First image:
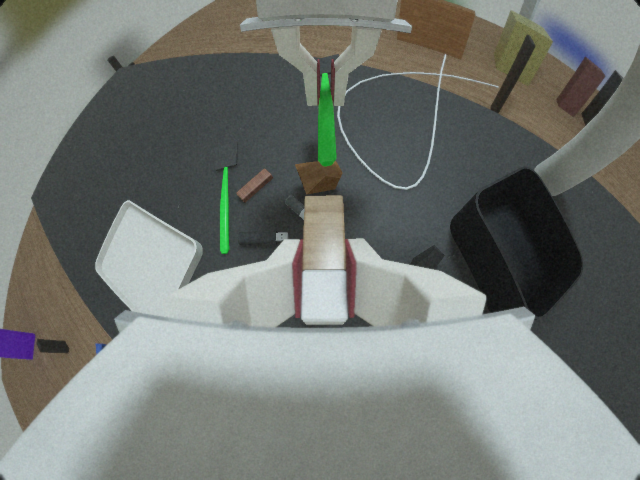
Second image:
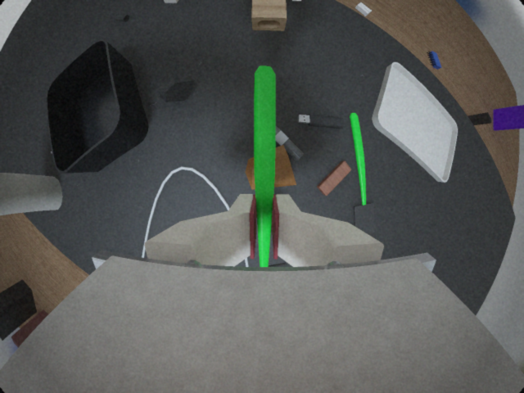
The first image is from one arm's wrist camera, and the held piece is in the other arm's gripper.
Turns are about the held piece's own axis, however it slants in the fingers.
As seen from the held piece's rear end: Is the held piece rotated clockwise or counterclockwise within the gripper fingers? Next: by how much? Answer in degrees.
clockwise, 17°
